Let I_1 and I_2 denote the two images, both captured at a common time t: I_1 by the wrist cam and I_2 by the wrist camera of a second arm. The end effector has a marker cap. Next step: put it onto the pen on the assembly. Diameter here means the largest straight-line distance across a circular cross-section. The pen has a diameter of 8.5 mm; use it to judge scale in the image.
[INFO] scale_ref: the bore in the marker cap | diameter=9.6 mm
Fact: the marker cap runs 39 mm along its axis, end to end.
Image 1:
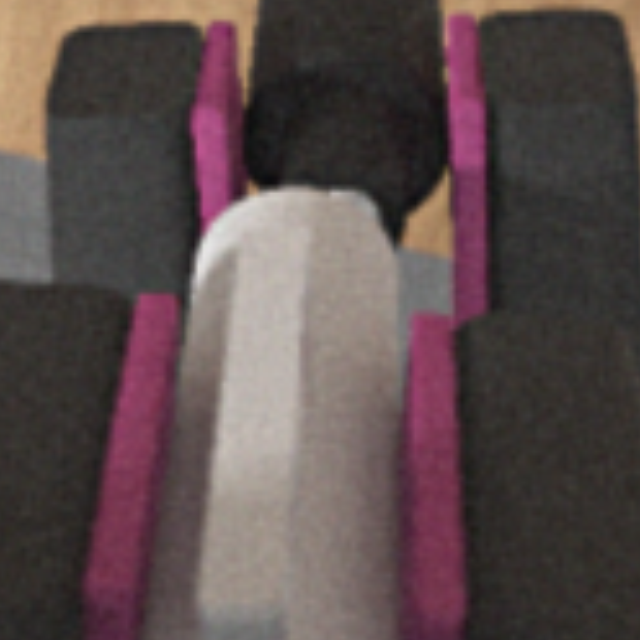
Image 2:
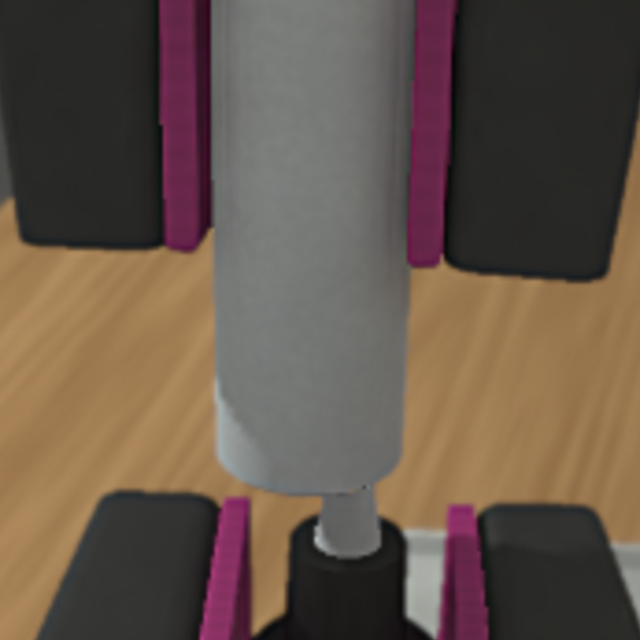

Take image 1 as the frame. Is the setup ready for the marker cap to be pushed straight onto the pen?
Not yet. Shift the marker cap 2.6 mm to the right. Then push it straight on.
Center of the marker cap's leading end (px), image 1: [297, 273]
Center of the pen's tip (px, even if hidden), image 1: [341, 273]
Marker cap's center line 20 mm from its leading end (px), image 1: [282, 492]
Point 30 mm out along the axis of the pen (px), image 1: [329, 631]
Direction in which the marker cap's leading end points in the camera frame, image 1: [0.06, -0.54, 0.84]
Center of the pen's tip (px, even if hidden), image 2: [350, 457]
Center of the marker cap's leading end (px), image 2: [309, 452]
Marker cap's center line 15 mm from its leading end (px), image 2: [313, 223]
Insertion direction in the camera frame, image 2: [-0.01, 0.87, 0.49]
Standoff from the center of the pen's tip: 0.2 mm
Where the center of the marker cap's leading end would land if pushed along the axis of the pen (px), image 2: [309, 454]
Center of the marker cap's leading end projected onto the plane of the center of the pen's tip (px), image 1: [297, 271]
